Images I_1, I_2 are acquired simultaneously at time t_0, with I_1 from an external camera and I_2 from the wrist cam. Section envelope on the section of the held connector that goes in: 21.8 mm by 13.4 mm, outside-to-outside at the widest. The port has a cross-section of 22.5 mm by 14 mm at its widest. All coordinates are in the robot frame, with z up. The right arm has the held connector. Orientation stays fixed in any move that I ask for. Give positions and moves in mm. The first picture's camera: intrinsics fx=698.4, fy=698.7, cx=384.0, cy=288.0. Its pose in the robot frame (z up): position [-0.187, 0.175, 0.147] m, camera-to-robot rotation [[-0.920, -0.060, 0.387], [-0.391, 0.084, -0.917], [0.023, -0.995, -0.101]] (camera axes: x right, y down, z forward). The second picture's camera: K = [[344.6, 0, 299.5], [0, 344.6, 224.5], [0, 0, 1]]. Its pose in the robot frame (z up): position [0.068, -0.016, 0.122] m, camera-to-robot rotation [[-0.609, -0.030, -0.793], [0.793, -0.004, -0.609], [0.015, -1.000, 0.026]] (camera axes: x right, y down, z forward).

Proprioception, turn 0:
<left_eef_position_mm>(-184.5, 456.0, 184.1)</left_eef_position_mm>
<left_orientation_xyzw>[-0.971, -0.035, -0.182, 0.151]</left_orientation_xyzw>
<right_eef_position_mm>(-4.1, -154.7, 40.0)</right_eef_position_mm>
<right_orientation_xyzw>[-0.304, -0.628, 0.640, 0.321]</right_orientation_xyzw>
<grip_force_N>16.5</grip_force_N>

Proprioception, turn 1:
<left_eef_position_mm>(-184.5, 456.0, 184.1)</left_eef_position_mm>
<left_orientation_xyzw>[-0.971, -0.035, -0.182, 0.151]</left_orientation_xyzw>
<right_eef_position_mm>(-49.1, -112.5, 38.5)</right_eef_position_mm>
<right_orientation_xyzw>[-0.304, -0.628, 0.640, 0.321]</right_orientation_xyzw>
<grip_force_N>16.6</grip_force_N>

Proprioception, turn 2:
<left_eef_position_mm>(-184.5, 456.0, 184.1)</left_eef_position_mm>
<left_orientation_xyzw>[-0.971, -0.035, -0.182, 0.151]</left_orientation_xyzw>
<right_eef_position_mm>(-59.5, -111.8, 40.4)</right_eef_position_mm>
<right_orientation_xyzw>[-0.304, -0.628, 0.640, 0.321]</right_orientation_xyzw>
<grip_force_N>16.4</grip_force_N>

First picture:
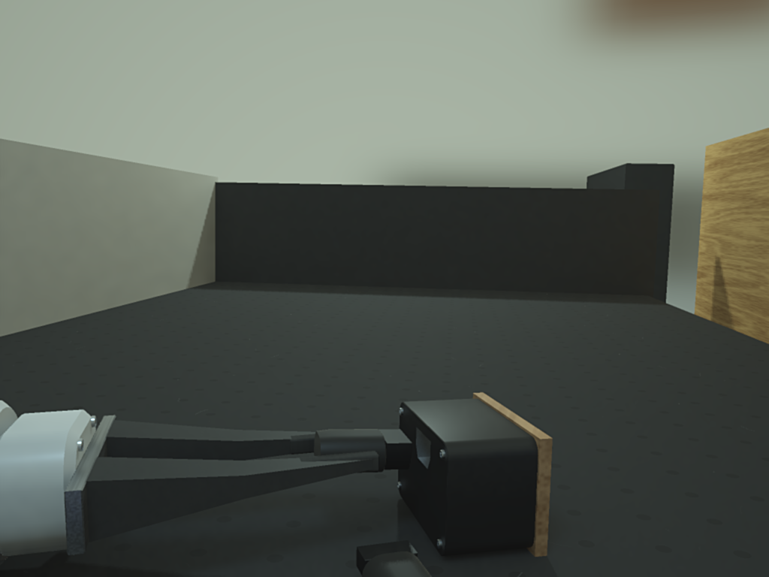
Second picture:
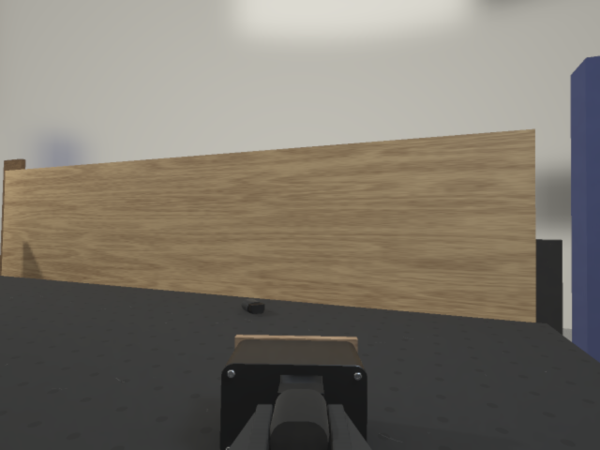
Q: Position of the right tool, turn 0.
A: (-4.1, -154.7, 40.0)

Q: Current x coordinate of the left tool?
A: -184.5

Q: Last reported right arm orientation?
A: [-0.304, -0.628, 0.640, 0.321]

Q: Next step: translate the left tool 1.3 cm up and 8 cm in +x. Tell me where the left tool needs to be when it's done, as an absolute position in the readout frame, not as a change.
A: (-104.5, 456.0, 197.1)
